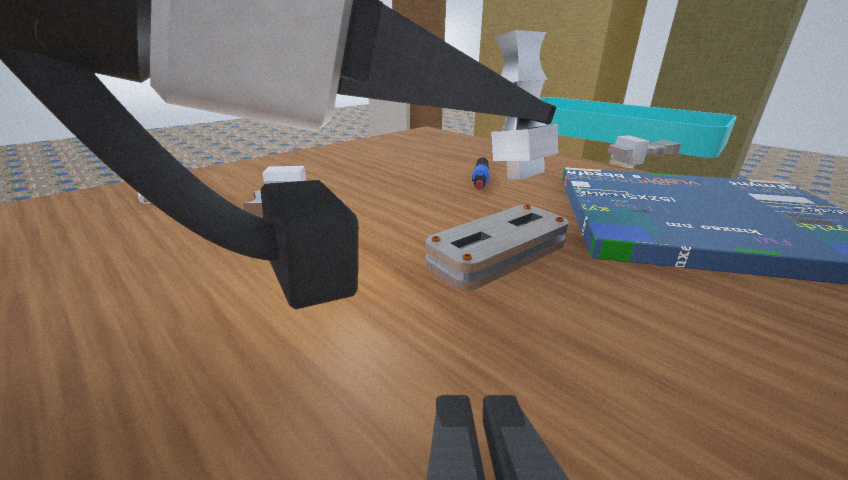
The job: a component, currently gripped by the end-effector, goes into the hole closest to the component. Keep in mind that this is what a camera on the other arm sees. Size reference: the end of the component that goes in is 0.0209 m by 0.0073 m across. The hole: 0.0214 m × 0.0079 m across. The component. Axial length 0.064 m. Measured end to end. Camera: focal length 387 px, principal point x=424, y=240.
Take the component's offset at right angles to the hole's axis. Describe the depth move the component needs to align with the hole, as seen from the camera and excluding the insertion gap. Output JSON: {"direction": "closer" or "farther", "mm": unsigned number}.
{"direction": "farther", "mm": 4.6}
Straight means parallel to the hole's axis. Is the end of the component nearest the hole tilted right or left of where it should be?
right
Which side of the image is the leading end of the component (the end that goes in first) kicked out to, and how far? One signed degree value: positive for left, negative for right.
-10°
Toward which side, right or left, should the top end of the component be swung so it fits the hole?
right
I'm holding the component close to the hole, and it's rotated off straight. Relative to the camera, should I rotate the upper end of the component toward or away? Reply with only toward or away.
toward
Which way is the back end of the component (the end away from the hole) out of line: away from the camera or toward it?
Away from the camera
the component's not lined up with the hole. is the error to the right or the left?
to the left
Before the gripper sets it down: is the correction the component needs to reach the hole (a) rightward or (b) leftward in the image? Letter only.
a
